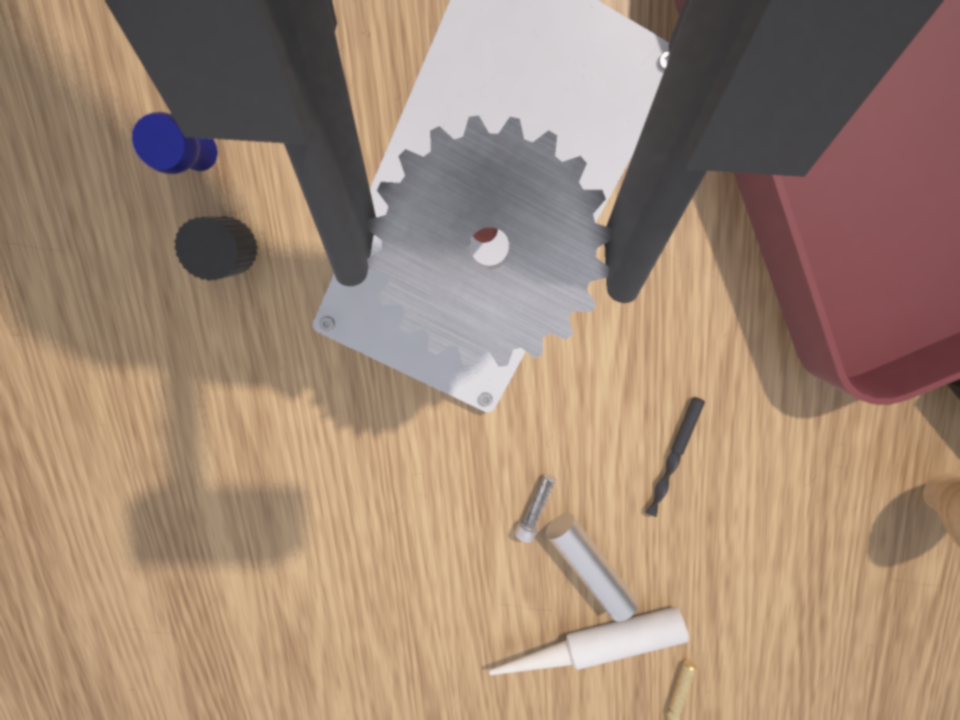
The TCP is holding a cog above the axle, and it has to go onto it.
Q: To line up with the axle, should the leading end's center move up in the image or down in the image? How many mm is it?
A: Up, 2.4 mm
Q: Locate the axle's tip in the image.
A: (484, 228)
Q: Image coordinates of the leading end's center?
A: (489, 245)
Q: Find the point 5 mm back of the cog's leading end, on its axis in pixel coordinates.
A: (489, 247)
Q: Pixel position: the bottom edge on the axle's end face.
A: (484, 238)
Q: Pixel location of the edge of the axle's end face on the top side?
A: (484, 219)
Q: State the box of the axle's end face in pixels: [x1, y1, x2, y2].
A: [475, 219, 493, 238]
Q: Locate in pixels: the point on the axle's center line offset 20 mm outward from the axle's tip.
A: (483, 231)
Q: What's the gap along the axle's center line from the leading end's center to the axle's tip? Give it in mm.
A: Can't tell exactly from nearly end-on: about 25 to 43 mm. A look from the side would help.
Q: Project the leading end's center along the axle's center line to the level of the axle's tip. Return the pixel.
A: (488, 237)
